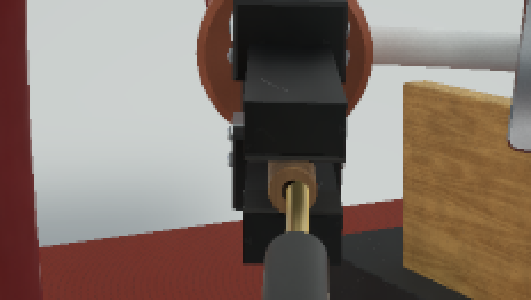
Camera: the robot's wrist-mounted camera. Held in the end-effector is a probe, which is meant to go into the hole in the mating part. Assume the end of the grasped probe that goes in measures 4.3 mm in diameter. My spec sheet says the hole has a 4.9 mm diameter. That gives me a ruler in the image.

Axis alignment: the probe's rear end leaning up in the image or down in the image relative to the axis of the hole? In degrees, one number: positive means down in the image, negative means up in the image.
6

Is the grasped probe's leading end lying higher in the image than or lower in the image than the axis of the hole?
Higher

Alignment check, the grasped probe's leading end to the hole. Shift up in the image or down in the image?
Down

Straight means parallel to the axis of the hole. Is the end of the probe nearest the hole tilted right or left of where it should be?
right

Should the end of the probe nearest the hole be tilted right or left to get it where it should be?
left

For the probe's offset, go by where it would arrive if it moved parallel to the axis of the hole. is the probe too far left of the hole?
no
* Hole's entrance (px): (292, 191)
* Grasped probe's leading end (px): (298, 181)
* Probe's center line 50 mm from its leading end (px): (295, 286)
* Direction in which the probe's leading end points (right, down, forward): [0.00, -0.48, 0.88]
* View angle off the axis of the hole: 15°
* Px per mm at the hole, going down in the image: 4.6
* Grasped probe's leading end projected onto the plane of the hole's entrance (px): (297, 170)
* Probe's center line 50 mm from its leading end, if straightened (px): (304, 257)
